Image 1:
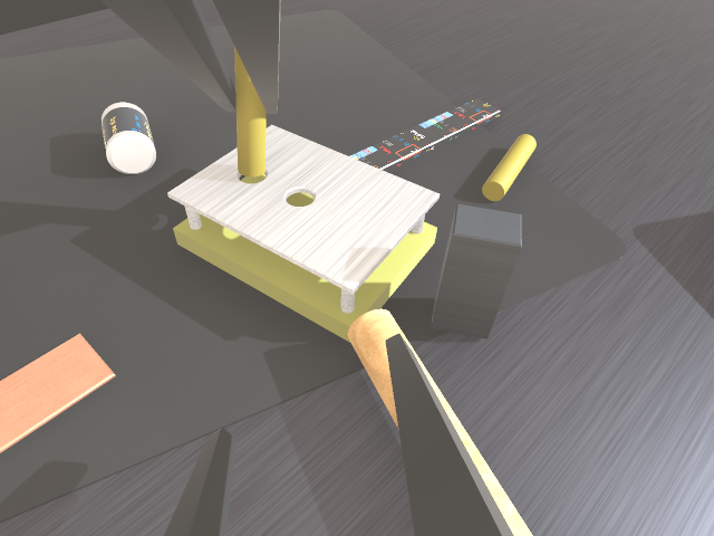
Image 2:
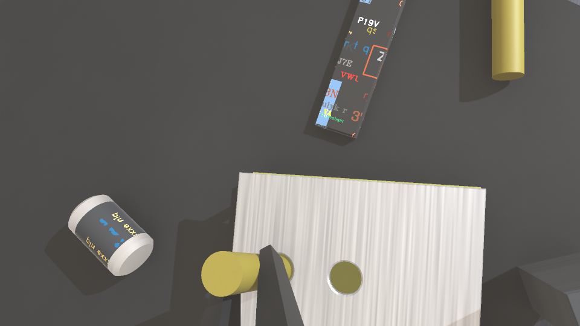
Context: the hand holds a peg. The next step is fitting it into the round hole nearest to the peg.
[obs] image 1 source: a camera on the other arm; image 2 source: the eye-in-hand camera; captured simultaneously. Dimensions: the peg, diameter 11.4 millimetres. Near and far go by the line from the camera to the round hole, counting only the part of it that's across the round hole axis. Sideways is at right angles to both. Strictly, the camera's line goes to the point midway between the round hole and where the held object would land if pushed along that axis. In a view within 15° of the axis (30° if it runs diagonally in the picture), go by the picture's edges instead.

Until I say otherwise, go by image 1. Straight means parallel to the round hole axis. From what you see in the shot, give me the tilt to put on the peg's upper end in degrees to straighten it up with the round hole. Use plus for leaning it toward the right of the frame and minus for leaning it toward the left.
-6°

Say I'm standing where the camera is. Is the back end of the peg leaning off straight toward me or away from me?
Away

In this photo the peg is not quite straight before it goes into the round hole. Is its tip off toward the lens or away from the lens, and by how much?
Toward the lens, 5°
